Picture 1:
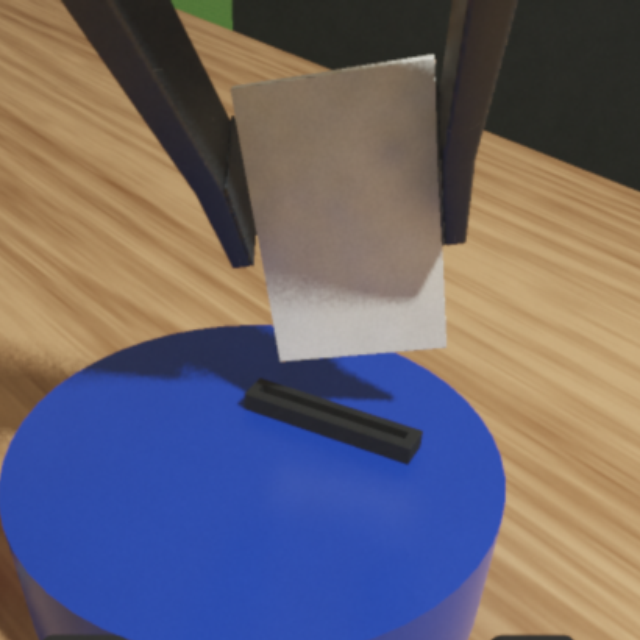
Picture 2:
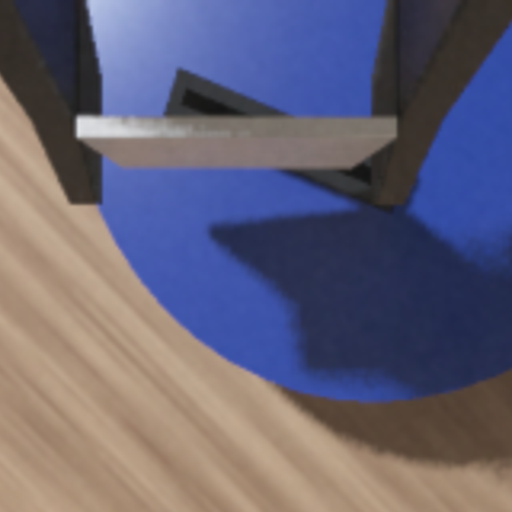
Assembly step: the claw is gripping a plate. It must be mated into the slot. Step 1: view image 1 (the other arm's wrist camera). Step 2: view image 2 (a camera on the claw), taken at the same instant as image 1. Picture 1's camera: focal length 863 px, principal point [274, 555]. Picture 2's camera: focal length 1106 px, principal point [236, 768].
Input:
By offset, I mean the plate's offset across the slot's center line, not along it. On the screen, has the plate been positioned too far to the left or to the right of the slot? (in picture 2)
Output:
It has been positioned too far to the left.

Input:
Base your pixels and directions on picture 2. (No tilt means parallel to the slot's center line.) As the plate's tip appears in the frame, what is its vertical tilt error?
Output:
Tip tilted up

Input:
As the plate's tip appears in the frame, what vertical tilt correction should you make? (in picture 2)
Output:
Tip tilted down

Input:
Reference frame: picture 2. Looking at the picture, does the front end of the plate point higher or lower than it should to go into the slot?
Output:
higher

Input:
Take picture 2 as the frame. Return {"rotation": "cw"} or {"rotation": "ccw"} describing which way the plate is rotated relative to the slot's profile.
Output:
{"rotation": "ccw"}

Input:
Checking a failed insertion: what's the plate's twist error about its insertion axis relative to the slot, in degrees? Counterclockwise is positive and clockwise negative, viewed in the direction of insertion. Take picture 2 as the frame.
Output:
21°

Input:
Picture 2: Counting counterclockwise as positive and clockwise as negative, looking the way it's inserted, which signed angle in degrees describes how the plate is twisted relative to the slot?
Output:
21°

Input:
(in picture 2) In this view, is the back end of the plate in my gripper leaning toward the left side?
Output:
No

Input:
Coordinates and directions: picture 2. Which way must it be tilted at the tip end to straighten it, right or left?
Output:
right

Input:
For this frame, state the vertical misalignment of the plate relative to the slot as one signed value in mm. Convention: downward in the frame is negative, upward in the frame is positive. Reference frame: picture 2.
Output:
-5.3 mm

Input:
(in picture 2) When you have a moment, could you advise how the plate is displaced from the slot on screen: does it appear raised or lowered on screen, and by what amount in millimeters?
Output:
Lowered, 5.3 mm
